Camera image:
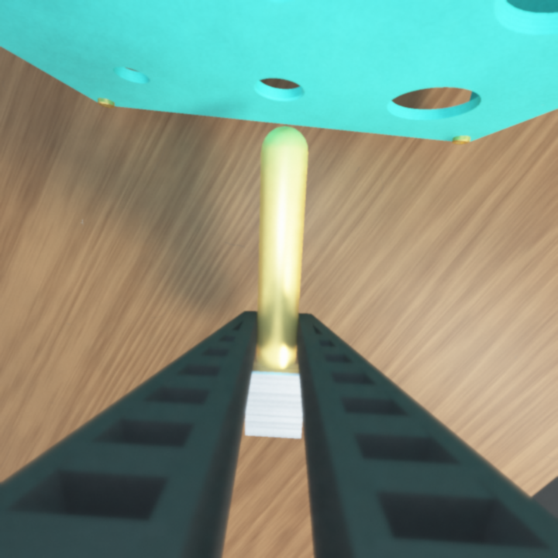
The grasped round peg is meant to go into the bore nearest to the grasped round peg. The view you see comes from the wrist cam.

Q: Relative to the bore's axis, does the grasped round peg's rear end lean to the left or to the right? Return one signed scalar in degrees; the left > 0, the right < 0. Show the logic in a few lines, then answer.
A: Leading end at [285, 127]
50 mm back along its center line: [278, 304]
If it were straight, that would be at [265, 303]
The difference has a component of 12.6 px to the right
At about 3.21 px/mm, that's 12.6 / 3.21 = 3.9 mm
Its rear end leans asin(3.9 / 50) = 4° that way, so its leading end points to the left
=> -4
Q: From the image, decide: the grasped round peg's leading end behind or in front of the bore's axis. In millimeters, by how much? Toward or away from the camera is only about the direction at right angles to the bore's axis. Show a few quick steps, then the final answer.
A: Leading end at [285, 127], bore at [279, 90]
Gap along the axis ≈ 10.3 mm
Pushed straight in, it lands at [290, 84]
Its miss has a component of 7.7 px toward the viewer
Scale that way ≈ 1.67 px/mm
Offset = 7.7 / 1.67 = 4.6 mm
=> 4.6 mm in front
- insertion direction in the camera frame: [0.11, -0.96, -0.24]
